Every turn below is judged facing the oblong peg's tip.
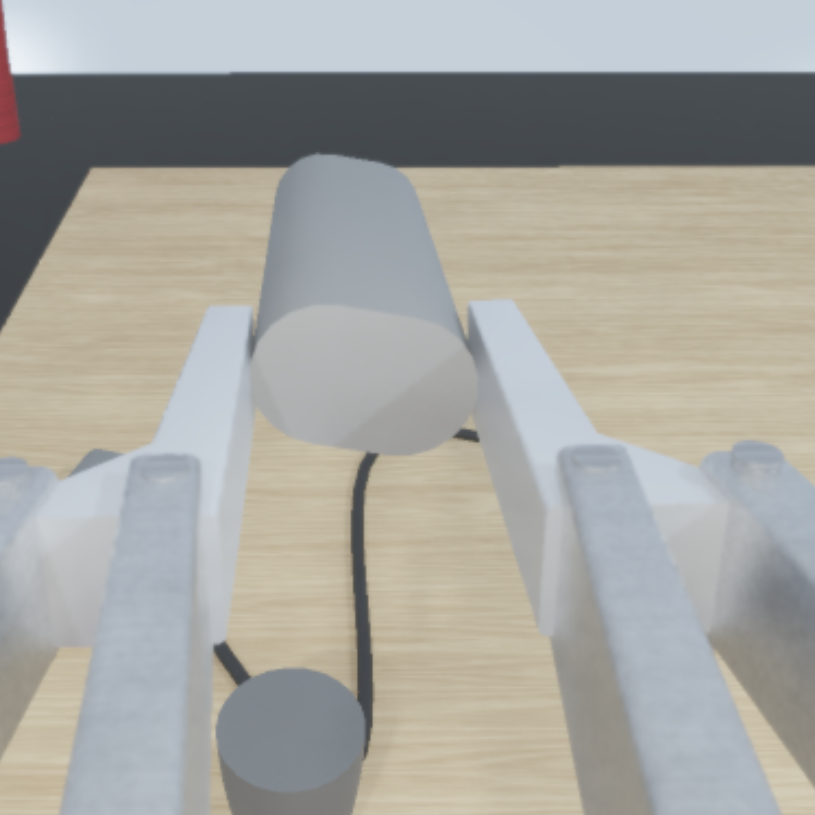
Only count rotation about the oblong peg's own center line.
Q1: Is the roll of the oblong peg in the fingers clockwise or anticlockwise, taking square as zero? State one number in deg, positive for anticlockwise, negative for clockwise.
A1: 11
